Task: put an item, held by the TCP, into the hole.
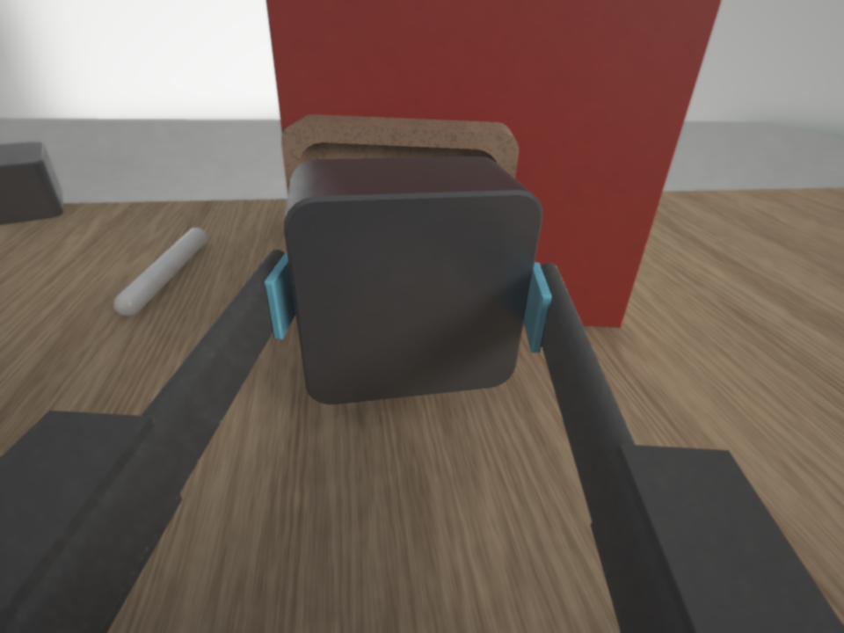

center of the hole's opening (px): (398, 242)
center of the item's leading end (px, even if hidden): (399, 256)
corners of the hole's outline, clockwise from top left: (296, 141), (502, 150), (482, 324), (315, 315)
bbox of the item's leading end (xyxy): [290, 158, 500, 340]
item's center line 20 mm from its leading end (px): (410, 288)
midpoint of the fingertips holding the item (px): (411, 283)
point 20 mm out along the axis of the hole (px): (392, 269)
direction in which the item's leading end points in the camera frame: [-0.19, -0.54, 0.82]
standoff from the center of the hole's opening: 11 mm
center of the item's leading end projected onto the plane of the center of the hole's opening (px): (402, 242)
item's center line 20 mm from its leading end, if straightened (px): (392, 287)

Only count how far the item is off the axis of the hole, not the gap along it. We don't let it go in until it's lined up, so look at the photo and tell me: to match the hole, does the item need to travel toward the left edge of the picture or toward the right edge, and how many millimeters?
Toward the left edge, 1 mm

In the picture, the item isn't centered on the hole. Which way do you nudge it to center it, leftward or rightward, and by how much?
Leftward, 1 mm

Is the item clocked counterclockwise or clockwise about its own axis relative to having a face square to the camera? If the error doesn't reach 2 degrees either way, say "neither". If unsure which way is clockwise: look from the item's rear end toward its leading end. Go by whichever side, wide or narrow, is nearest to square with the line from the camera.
clockwise

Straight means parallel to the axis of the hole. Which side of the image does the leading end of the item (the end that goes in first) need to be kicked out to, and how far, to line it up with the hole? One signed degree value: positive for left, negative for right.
-14°

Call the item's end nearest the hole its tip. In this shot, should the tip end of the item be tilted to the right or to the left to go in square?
It should be tilted to the right.
